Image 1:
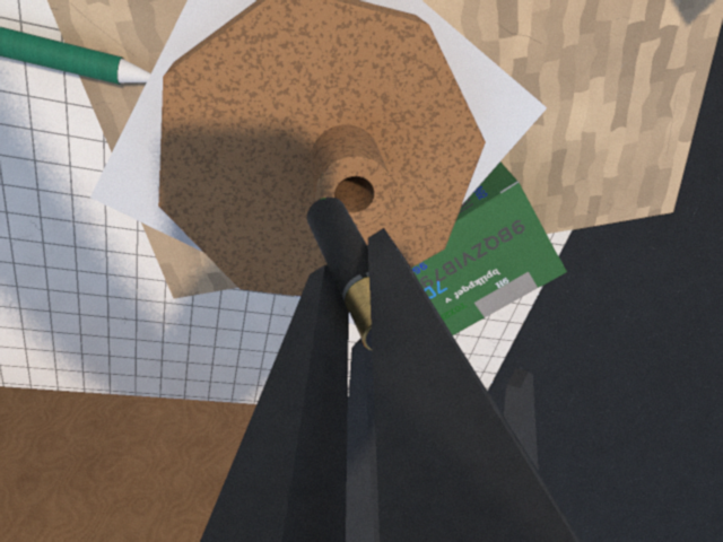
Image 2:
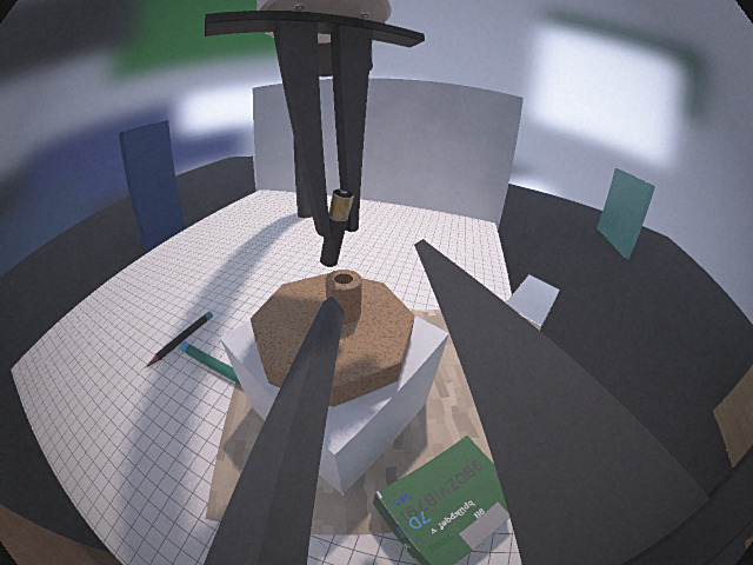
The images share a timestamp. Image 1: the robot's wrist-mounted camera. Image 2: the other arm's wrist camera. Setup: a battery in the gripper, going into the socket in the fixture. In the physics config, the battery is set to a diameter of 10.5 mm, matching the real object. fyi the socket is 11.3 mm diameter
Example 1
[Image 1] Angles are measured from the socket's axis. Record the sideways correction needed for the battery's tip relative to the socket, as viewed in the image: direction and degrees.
Right, 11.0°
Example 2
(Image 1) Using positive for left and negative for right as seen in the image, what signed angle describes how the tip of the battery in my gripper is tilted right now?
11.0°
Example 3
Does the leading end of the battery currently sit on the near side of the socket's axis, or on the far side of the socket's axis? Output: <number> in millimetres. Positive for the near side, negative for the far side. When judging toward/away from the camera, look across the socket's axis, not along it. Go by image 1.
2
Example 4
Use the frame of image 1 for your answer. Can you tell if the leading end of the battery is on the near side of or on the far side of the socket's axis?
near side
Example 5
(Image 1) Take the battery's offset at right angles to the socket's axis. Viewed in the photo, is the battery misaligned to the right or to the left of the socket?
Left
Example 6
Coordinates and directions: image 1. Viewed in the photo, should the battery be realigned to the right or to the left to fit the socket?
Right
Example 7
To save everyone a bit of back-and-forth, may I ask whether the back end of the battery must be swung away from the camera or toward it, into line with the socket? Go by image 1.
Toward
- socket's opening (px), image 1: [354, 194]
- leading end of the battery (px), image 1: [325, 213]
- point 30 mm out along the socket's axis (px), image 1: [369, 252]
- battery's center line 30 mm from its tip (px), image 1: [364, 288]
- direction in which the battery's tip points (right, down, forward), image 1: [-0.32, -0.63, 0.71]
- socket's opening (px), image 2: [343, 278]
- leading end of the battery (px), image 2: [328, 261]
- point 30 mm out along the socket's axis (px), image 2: [343, 232]
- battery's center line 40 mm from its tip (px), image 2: [341, 200]
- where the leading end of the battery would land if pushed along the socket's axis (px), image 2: [329, 277]
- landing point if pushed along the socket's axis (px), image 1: [323, 195]
